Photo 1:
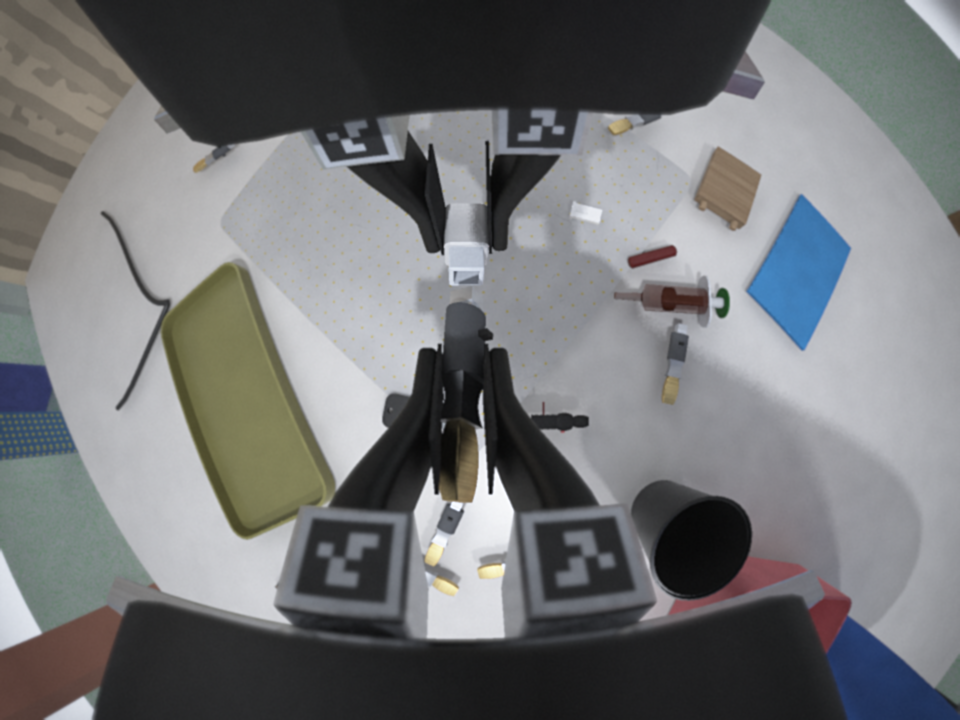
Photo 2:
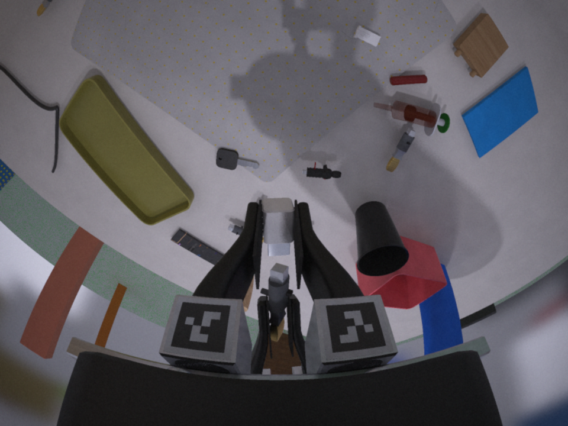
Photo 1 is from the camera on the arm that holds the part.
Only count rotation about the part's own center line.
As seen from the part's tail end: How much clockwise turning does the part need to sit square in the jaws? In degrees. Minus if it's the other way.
+29
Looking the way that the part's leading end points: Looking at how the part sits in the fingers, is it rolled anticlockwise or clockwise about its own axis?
Anticlockwise
